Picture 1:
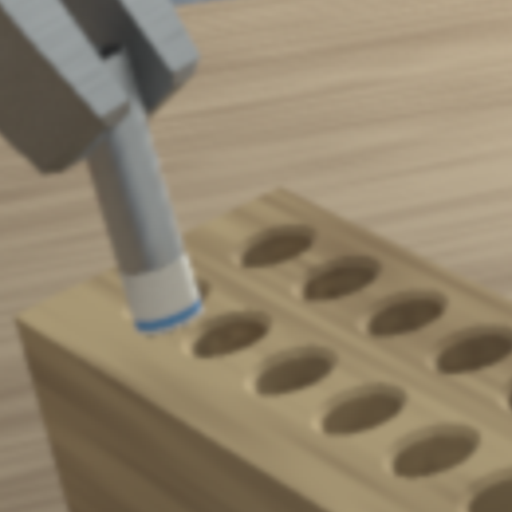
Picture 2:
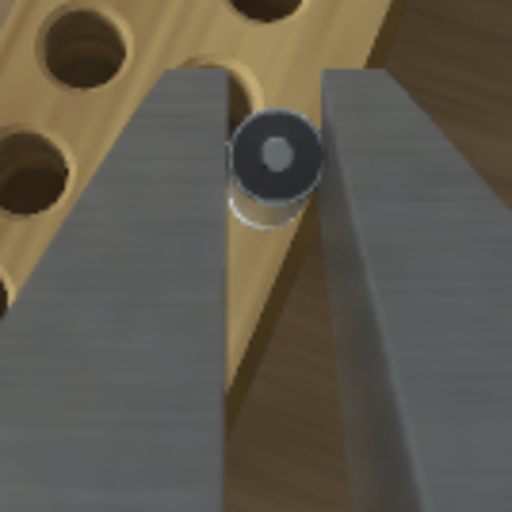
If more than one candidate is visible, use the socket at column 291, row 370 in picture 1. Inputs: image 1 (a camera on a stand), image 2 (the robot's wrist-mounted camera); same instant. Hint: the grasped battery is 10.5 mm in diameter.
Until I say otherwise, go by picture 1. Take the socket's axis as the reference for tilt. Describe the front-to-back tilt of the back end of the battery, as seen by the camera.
Leaning away from the camera

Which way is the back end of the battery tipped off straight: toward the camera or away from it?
The back end is tipped away from the camera.

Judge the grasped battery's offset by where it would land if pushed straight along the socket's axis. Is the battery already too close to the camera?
No

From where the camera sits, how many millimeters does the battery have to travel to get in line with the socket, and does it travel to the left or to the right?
15.9 mm, to the right
